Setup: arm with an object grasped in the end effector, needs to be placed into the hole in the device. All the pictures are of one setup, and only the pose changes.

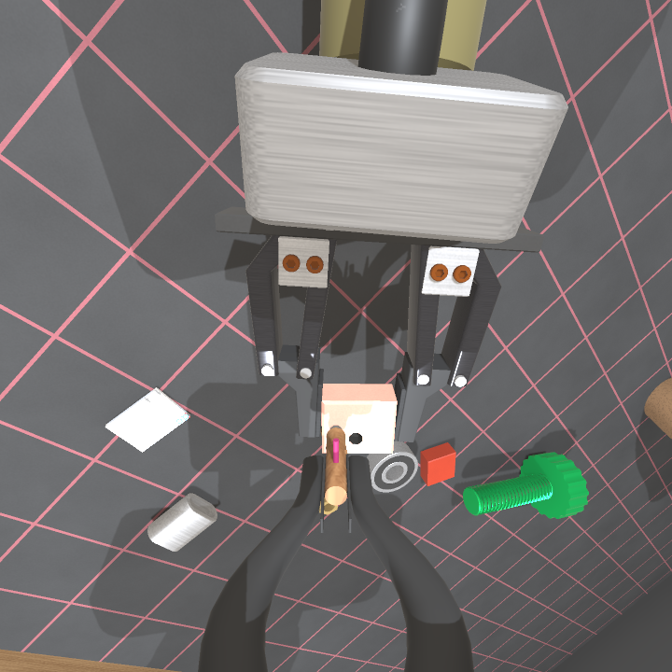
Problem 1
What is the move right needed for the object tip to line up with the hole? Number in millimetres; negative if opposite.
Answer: 8.3
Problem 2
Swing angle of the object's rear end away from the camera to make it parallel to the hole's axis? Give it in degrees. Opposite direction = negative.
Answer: -2
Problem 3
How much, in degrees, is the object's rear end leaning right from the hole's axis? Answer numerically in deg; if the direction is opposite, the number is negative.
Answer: 0
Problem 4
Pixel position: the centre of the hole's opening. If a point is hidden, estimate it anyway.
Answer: (355, 438)
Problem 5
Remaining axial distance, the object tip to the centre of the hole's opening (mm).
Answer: 0.2 mm

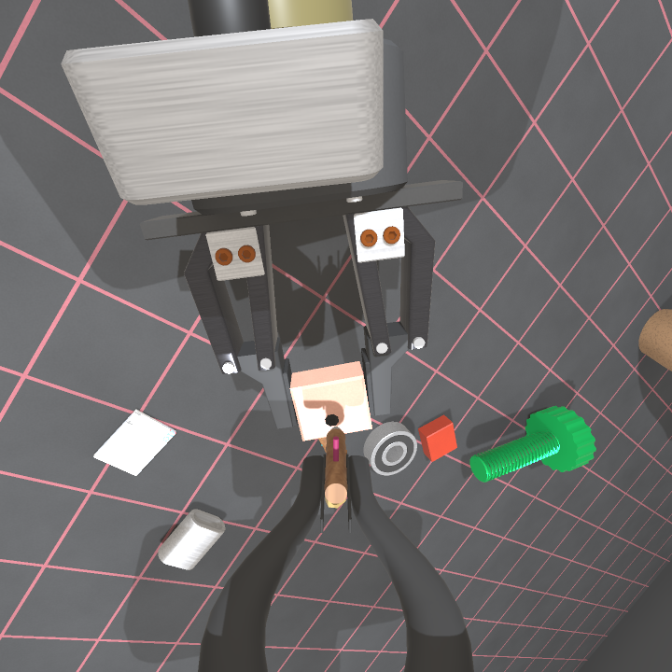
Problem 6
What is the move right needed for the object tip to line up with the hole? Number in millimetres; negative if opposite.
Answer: -1.4
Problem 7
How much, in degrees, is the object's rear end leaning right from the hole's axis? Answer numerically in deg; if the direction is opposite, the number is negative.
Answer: -3
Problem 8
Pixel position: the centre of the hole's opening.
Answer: (331, 420)
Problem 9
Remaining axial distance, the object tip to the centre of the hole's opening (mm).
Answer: 3.7 mm

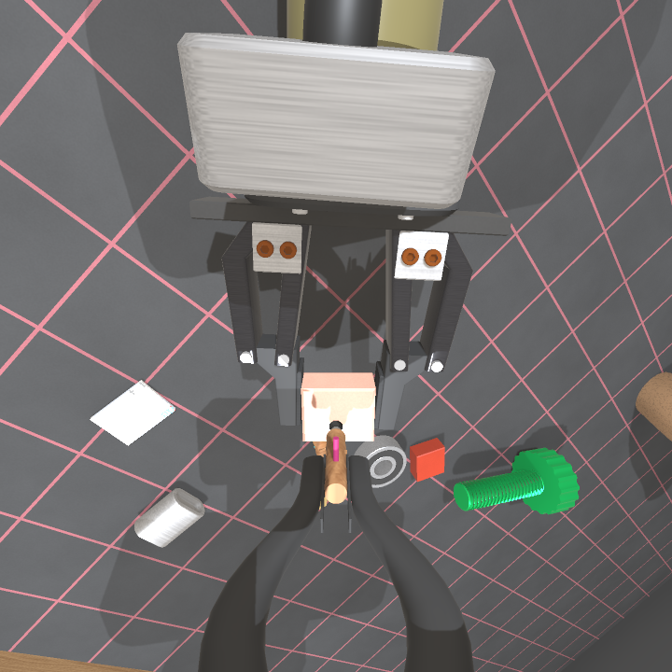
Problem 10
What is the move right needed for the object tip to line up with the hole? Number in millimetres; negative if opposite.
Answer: 0.0
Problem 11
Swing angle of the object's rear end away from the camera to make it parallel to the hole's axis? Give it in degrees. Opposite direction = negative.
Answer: 0
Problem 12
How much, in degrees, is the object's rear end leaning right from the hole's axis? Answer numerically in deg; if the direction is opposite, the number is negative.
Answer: 0
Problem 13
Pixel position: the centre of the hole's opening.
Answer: (336, 426)
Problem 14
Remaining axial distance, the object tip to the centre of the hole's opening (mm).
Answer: 3.1 mm

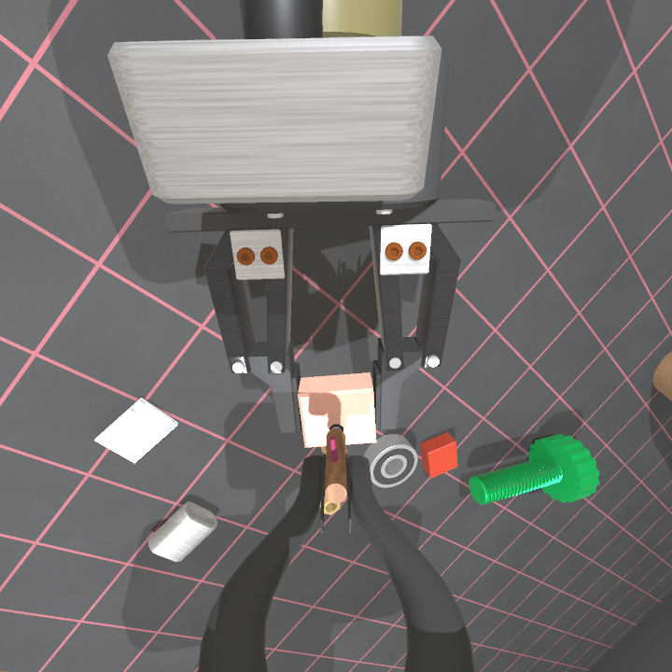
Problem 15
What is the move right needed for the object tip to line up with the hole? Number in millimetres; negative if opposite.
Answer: 0.2
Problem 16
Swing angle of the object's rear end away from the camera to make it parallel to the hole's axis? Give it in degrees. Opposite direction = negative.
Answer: 0
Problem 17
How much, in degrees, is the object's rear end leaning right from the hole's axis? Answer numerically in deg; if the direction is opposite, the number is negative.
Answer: 0
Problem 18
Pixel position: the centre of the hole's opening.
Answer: (336, 430)
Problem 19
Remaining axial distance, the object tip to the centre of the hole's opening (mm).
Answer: 0.2 mm

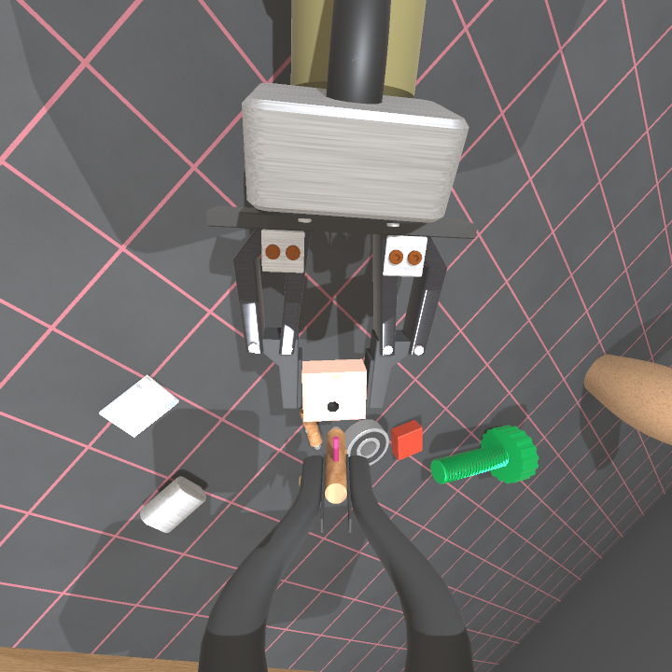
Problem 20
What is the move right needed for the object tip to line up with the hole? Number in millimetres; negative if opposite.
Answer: 0.3
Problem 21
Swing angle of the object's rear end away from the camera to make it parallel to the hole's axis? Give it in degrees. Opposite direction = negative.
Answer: 1
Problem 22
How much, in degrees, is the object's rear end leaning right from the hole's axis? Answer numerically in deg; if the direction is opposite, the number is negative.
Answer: -5
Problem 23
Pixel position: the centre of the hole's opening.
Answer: (332, 406)
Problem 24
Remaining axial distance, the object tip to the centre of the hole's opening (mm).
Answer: 25.6 mm

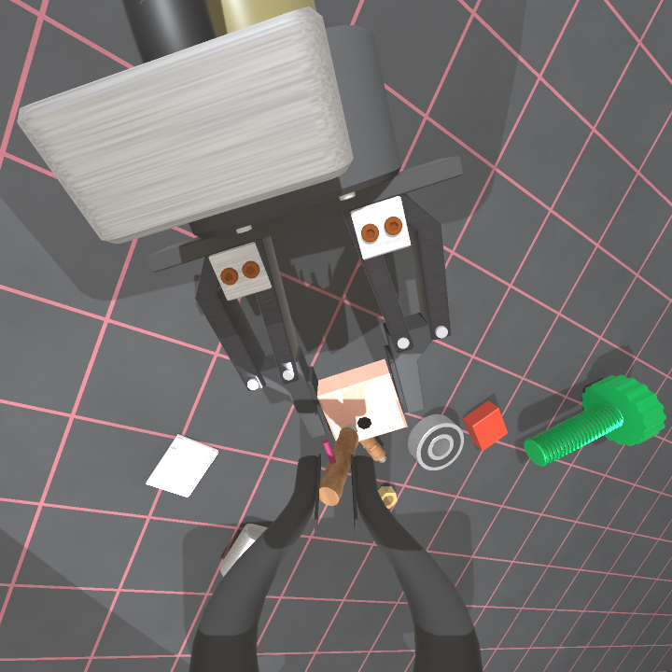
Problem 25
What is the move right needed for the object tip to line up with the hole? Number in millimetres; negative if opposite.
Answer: 5.5
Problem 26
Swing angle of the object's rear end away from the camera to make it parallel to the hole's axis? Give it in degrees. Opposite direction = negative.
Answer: -5
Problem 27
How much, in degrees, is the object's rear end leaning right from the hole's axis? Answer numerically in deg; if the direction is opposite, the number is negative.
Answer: -16
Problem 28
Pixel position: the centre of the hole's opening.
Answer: (364, 423)
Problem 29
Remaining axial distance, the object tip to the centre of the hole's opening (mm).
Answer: 0.7 mm

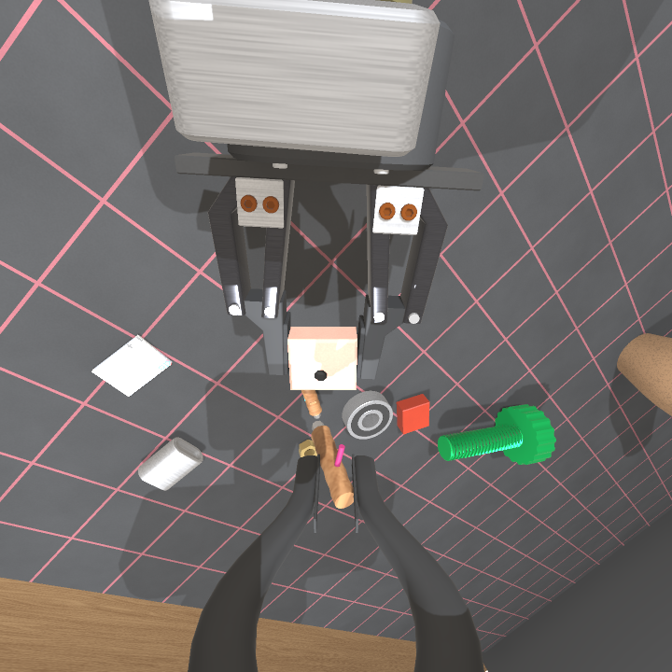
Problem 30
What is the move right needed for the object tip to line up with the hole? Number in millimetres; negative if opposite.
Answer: 0.0
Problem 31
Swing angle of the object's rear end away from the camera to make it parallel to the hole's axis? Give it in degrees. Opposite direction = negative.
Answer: -8
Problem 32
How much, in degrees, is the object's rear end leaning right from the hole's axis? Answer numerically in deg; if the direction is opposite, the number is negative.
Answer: 19
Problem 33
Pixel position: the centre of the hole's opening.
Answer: (320, 375)
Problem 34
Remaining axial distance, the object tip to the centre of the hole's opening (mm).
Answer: 23.9 mm

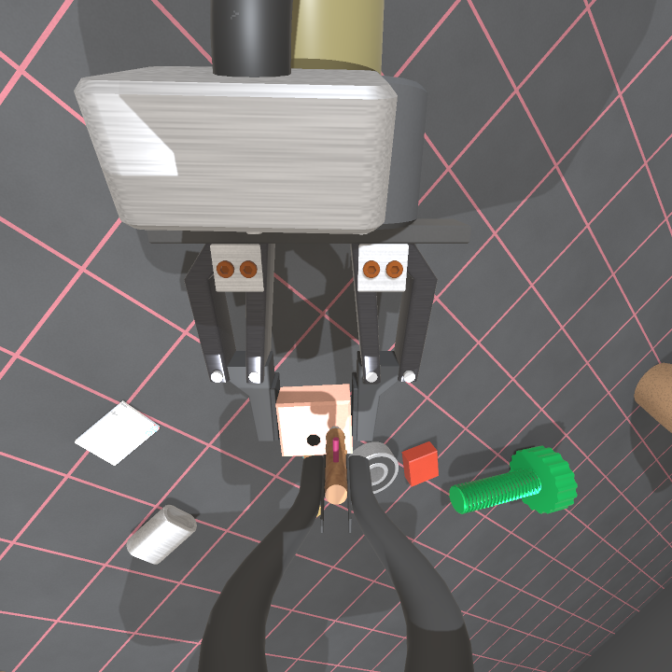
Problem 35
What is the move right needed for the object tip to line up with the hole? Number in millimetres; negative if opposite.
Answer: -9.2
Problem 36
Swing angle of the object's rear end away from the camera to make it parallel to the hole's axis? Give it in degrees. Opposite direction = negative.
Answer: -1
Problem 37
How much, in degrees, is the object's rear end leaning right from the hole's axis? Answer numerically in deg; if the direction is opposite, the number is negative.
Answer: 1
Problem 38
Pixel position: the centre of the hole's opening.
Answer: (313, 440)
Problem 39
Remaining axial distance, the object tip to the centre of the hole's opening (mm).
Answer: 0.5 mm
